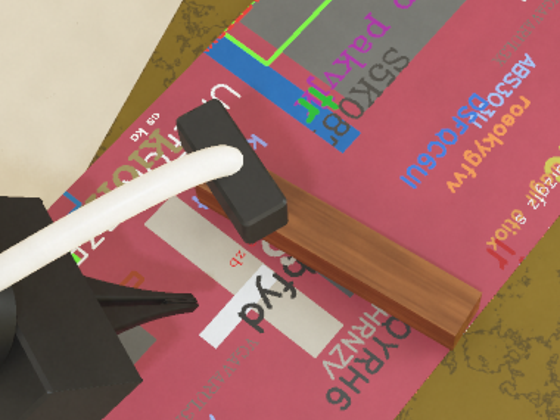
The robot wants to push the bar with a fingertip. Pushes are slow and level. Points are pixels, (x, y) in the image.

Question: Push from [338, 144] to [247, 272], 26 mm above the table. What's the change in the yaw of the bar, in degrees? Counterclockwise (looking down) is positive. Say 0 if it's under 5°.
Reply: 38
